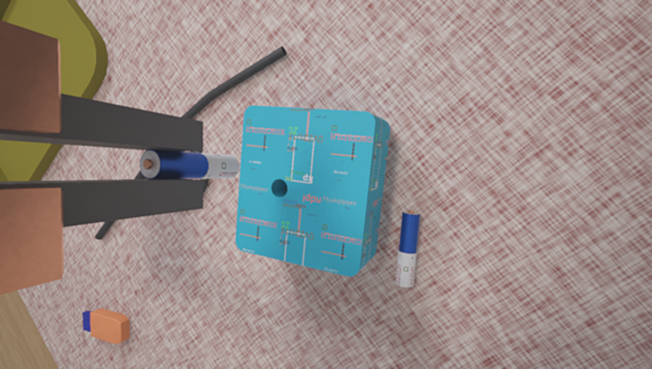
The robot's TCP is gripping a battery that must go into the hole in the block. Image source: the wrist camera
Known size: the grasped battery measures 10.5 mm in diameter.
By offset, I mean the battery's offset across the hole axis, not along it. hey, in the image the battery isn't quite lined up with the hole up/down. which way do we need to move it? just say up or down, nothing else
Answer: down
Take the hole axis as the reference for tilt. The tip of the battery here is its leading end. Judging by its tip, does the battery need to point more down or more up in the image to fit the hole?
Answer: up
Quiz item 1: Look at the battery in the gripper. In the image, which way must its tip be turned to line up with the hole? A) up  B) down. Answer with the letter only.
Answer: A
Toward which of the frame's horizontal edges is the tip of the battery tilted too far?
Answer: Toward the bottom edge
